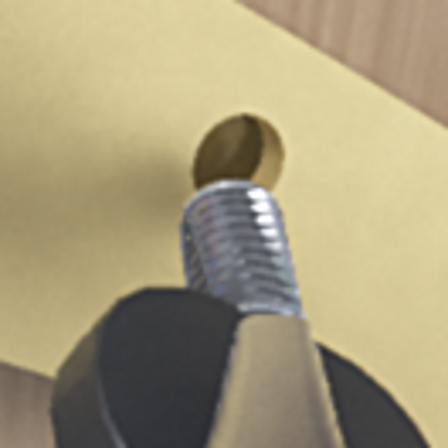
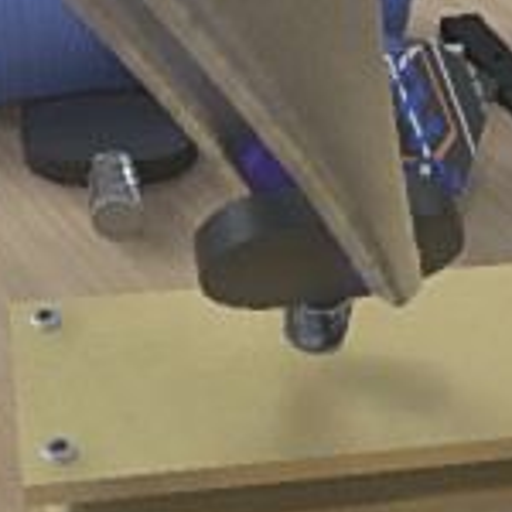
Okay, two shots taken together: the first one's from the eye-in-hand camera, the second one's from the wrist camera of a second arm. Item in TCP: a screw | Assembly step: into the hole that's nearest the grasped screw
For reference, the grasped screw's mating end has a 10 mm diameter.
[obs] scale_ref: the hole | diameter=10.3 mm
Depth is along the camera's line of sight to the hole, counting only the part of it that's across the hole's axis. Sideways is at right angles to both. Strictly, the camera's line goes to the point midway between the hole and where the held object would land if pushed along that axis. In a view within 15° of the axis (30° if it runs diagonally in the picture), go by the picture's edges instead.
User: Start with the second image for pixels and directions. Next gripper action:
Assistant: Swing the screw's tail end 27.8° away from the viewer, pivoting on its leading end. Move the screw 4.9 mm away from the viewer. Then guide it straight in.
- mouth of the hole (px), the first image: (239, 164)
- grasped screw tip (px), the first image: (229, 218)
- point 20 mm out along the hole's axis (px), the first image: (348, 234)
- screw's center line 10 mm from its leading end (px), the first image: (242, 294)
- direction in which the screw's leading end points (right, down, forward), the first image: [-0.14, -0.64, 0.75]
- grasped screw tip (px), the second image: (314, 325)
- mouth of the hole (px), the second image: (316, 333)
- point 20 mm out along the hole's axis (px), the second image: (326, 228)
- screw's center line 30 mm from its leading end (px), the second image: (329, 236)
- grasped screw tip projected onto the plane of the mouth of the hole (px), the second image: (312, 353)
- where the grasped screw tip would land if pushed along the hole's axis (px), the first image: (204, 199)
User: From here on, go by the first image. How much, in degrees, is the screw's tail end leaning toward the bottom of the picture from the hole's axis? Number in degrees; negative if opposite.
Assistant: 27.7
